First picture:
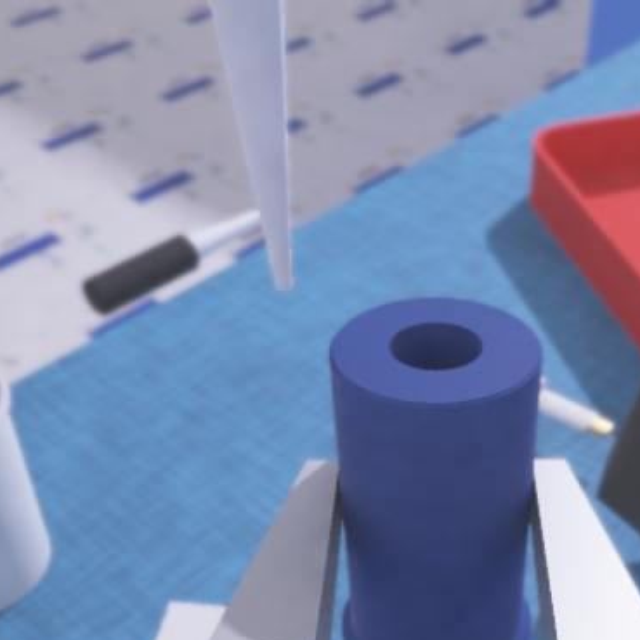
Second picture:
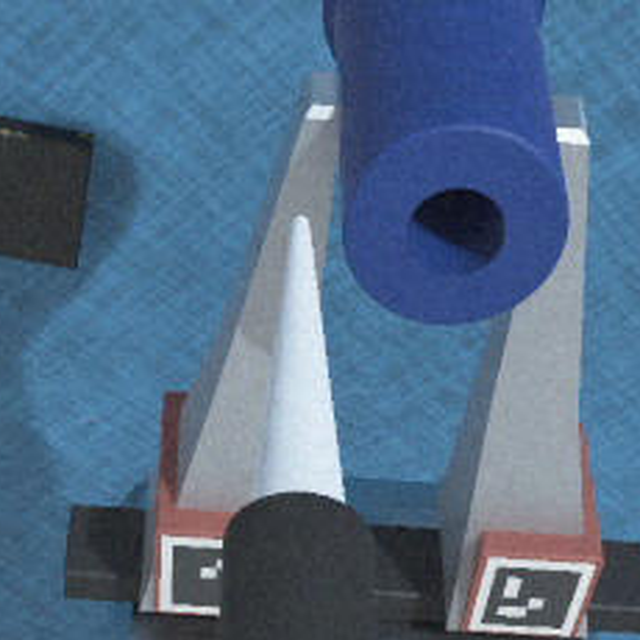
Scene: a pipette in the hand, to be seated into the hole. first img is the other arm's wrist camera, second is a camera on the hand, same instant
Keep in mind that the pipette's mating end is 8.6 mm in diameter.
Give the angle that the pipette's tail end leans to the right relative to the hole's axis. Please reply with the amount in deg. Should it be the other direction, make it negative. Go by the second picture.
-1
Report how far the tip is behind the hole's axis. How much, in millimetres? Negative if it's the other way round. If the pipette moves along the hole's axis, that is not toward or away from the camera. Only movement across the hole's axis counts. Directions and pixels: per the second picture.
-6.2
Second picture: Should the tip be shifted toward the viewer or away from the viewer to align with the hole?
Away
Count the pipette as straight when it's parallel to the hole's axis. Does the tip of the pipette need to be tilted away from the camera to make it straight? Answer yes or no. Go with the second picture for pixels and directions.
yes
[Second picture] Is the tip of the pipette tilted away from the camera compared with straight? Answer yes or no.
no
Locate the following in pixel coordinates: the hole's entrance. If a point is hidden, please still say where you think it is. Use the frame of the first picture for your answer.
[435, 345]
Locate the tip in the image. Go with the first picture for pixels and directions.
[284, 286]
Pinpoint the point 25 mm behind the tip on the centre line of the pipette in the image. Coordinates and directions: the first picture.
[251, 38]
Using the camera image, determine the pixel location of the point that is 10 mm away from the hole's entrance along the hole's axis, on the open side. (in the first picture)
[435, 260]
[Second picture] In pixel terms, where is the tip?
[300, 223]
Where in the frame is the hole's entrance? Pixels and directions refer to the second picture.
[455, 233]
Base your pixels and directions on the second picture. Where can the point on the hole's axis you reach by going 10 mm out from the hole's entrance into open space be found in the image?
[461, 295]
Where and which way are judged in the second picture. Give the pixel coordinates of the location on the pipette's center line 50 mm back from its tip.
[297, 621]
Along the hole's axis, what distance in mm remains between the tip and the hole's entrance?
5.3 mm
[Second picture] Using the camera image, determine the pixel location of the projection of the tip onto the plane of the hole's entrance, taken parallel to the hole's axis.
[300, 190]
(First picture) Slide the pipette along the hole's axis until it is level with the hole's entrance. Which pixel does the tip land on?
[289, 330]
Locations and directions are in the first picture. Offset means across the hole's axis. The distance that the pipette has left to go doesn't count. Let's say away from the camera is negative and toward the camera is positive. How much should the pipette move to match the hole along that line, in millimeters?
+4.7 mm
